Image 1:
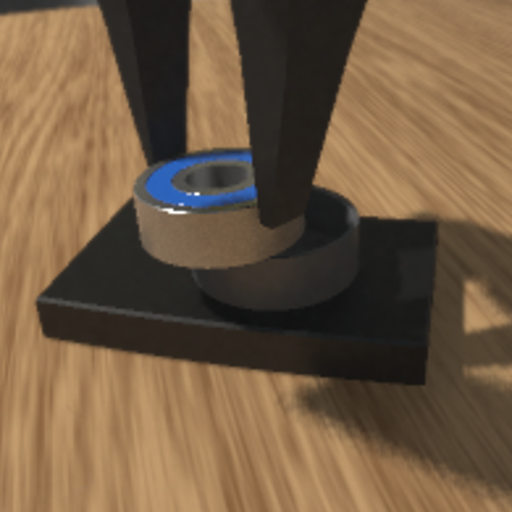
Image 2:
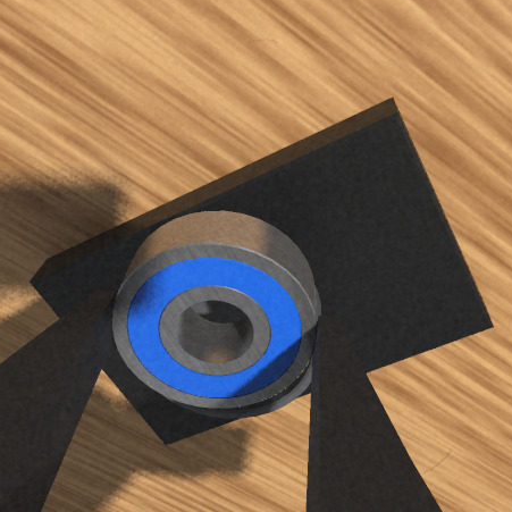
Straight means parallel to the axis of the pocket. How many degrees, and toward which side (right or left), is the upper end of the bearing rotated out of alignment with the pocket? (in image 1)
2.1° to the left
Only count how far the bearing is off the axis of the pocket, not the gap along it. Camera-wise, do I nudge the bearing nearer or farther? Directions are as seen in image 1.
farther
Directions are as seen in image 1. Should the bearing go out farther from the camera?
Yes
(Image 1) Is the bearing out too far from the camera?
No
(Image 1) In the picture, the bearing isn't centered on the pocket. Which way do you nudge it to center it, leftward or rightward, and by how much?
Rightward, 14 mm
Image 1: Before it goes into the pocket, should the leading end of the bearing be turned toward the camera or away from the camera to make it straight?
away
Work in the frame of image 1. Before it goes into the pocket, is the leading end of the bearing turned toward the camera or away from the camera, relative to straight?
toward
